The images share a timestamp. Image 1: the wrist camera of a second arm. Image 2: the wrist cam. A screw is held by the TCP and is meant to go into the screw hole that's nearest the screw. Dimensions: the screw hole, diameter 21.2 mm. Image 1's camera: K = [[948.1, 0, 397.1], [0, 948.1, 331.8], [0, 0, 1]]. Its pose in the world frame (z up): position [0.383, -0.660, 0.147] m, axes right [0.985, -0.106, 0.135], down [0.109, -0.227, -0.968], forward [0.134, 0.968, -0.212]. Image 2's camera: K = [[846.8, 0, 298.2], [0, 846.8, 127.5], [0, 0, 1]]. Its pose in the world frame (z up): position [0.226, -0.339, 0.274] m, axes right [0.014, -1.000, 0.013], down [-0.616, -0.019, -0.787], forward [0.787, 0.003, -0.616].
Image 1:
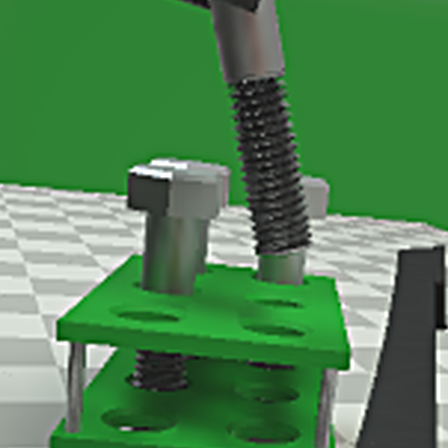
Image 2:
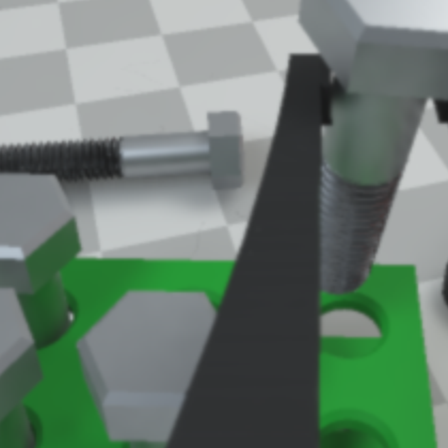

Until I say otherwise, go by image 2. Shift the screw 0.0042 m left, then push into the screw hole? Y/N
No. That move goes the wrong way. Tilt the screw's upper end 5 degrees left and 15 degrees away from the camera, pivoting on its tip. Shift the screw 0.0042 m right. Then push it straight in.

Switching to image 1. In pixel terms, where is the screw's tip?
[284, 250]

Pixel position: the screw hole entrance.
[275, 326]

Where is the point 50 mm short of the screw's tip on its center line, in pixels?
[257, 94]

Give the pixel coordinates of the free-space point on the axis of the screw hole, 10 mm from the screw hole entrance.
[278, 297]

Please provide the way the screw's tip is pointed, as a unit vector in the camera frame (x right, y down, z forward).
[0.13, 0.94, 0.31]

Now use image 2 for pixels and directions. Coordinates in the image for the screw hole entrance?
[346, 323]

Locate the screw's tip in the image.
[335, 263]

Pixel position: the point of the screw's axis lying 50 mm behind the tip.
[361, 162]

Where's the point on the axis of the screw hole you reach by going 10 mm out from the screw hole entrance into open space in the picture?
[348, 301]

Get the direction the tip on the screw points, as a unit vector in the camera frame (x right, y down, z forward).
[-0.08, 0.59, 0.81]

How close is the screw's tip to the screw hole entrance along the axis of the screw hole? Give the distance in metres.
0.0250 m

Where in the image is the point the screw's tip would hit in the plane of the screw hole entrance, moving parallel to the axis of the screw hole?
[332, 322]

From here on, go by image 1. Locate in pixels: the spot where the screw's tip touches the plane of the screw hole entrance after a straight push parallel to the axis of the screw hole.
[276, 324]

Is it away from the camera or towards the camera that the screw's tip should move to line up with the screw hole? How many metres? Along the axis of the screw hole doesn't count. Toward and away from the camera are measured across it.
Towards, 0.0042 m

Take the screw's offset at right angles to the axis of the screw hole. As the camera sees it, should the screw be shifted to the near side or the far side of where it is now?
the near side
